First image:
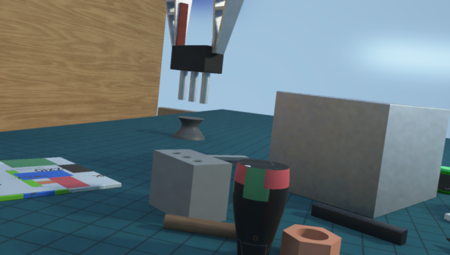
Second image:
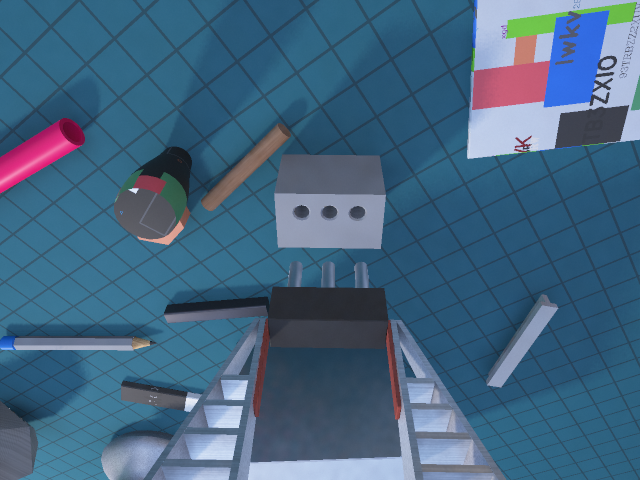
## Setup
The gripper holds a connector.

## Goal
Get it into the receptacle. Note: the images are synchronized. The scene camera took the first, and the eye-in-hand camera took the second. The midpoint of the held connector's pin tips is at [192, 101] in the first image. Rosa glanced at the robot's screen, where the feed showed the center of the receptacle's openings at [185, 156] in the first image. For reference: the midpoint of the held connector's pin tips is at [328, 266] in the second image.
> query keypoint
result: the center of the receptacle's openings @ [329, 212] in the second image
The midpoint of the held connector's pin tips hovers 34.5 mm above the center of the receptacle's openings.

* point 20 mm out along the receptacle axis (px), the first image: [188, 124]
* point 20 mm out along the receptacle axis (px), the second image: [329, 241]
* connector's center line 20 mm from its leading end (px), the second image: [328, 304]
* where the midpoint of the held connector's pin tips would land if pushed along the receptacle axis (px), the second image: [329, 214]
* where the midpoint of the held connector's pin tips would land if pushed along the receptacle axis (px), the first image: [186, 156]
